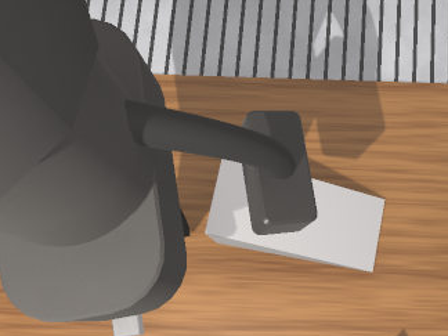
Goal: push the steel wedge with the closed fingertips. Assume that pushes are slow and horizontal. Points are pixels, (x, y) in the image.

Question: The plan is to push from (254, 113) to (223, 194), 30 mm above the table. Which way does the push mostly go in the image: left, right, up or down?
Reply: down

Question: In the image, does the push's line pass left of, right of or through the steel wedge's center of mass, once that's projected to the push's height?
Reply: Left of it

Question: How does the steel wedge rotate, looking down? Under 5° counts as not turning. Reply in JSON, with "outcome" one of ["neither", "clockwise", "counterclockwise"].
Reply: {"outcome": "counterclockwise"}
